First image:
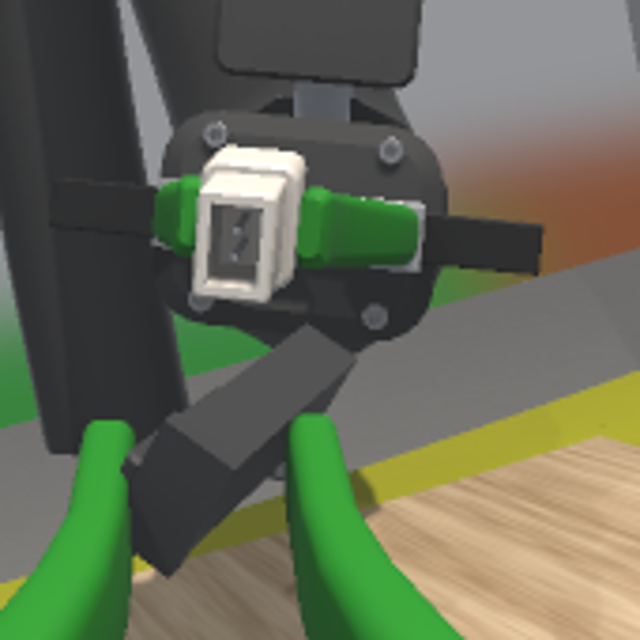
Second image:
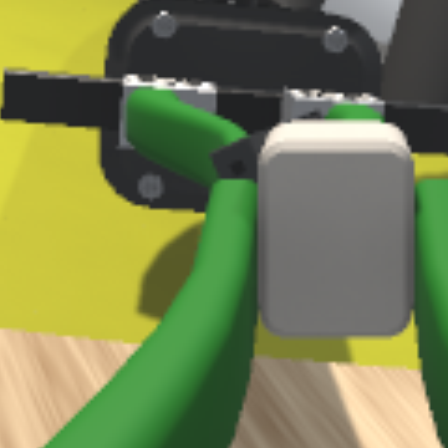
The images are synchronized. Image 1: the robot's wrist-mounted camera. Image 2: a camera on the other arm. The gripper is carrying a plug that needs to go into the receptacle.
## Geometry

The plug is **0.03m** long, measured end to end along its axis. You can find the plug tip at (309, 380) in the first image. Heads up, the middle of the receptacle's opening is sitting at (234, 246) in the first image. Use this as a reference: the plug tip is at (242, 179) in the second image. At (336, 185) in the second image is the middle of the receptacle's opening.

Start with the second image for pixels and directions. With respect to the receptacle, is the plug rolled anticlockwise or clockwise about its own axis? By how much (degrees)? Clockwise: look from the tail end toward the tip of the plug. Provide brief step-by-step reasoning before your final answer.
Across its tip, its midline runs from (227, 144) to (258, 215)
Matched to the receptacle, that would run from (242, 141) to (242, 218)
So it's rolled about 25° clockwise
=> clockwise, 25 deg
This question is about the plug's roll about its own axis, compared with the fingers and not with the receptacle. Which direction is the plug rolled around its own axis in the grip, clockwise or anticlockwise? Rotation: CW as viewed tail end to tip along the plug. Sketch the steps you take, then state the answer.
Across its tip, its midline runs from (227, 144) to (258, 215)
Square in the fingers, that would run from (246, 141) to (239, 217)
So it's rolled about 30° clockwise
=> clockwise
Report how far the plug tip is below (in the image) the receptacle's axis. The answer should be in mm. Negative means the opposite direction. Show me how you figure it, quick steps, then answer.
Tip at (242, 179), receptacle at (336, 185)
Gap along the axis ≈ 31.1 mm
Pushed straight in, it lands at (220, 234)
Its miss has a component of 49.1 px toward the bottom of the picture
Scale that way ≈ 10.49 px/mm
Offset = 49.1 / 10.49 = 4.7 mm
=> 4.7
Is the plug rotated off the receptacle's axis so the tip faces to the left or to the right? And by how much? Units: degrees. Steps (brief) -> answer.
Tip at (242, 179)
10 mm back along its center line: (270, 169)
If it were straight, that would be at (248, 166)
The difference has a component of 21.9 px to the right
At about 8.12 px/mm, that's 21.9 / 8.12 = 2.7 mm
Its tail end leans asin(2.7 / 10) = 16° that way, so its tip points to the left
=> left, 16 deg
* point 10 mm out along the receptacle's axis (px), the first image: (222, 266)
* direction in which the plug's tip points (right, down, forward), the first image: [0.40, -0.21, 0.89]
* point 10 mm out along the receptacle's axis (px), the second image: (336, 168)
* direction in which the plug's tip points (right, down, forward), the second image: [-0.27, 0.00, -0.96]
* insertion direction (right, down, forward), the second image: [0.00, 0.04, -1.00]
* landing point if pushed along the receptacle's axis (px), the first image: (327, 297)
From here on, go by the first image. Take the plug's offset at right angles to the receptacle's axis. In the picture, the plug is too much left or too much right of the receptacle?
Too much right
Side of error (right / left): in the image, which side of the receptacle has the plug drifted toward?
Right
